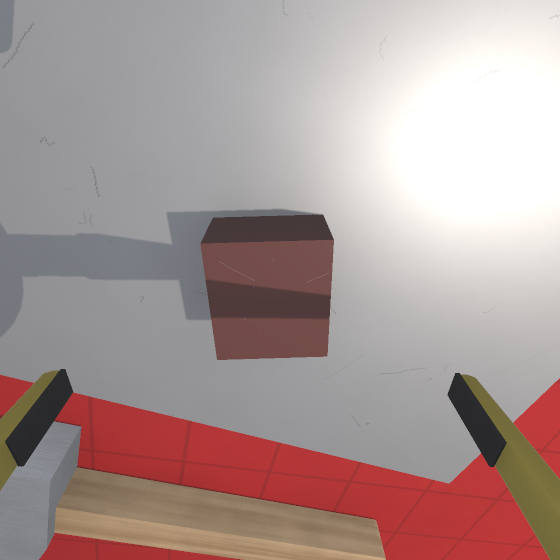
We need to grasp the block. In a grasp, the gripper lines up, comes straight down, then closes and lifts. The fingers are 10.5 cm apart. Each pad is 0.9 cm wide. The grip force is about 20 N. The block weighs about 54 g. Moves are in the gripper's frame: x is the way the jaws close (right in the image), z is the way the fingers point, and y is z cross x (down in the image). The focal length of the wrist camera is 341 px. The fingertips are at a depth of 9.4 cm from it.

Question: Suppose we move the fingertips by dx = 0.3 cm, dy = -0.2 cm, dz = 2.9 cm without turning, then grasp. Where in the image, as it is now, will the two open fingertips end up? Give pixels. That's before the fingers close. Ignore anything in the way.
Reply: [119, 314] and [422, 319]

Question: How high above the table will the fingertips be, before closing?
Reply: 3.4 cm

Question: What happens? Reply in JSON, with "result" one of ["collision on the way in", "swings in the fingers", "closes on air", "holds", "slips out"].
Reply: {"result": "closes on air"}
